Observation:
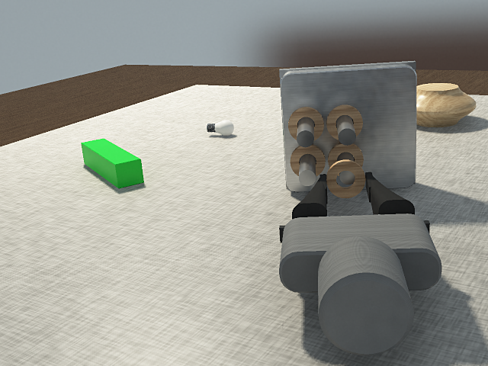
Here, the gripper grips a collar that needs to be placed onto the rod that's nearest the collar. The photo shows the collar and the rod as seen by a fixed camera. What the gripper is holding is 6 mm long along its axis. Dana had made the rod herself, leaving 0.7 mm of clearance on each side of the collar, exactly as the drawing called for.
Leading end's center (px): (345, 178)
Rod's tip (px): (348, 176)
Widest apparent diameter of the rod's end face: 17 px
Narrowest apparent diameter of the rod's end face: 16 px
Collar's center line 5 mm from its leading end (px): (345, 179)
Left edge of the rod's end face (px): (339, 177)
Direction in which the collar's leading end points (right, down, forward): [0.07, -0.27, 0.96]
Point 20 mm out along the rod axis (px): (349, 184)

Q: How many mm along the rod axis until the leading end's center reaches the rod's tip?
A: Unclear from this far: roughly 0 to 50 mm. A closer look would help.
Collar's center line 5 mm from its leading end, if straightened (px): (345, 180)
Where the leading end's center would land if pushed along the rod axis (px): (345, 176)

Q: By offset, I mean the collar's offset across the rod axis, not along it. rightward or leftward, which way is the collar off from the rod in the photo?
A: leftward

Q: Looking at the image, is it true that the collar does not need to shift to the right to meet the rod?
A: No
